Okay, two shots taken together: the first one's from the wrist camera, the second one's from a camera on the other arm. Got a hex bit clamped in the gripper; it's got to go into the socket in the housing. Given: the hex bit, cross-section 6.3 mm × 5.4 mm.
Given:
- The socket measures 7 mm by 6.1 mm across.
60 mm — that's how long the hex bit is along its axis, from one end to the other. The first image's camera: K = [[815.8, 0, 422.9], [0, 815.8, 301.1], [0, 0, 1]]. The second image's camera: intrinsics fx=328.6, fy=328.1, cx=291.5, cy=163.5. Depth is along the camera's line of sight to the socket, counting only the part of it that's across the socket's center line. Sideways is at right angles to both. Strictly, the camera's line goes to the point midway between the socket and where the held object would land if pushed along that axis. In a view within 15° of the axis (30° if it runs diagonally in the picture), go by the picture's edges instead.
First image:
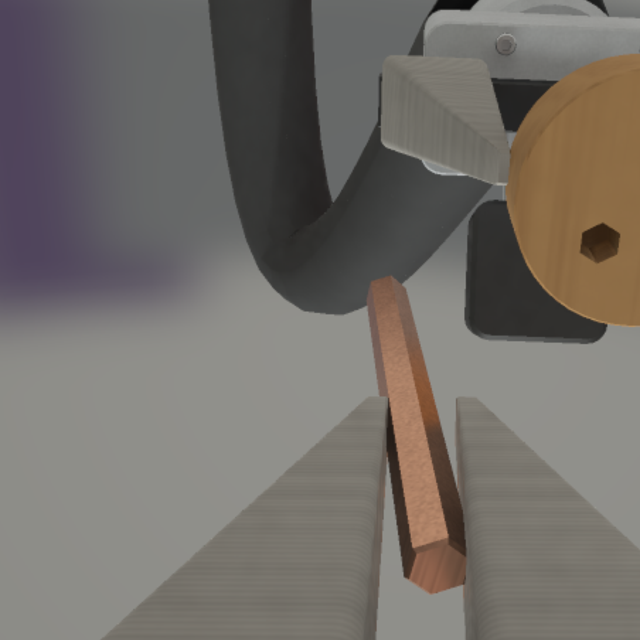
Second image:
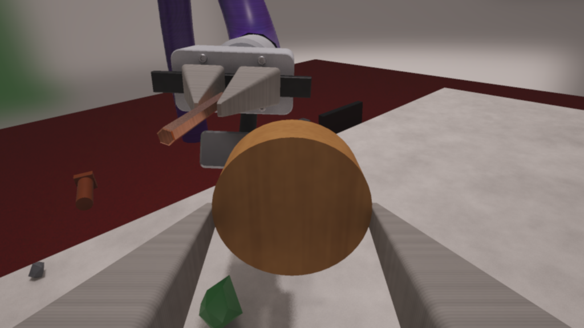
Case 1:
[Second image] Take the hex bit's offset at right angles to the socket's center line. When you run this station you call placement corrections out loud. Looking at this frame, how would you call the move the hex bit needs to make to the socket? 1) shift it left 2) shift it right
2
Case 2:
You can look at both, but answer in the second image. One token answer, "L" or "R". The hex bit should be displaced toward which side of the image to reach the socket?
R
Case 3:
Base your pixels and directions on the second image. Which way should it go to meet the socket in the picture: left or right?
Right
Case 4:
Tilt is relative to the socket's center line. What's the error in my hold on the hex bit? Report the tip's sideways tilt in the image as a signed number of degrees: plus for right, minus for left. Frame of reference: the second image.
-6°
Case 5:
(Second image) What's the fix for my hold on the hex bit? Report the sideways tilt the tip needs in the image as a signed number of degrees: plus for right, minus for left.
6°
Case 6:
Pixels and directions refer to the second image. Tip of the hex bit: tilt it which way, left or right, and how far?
6° to the right
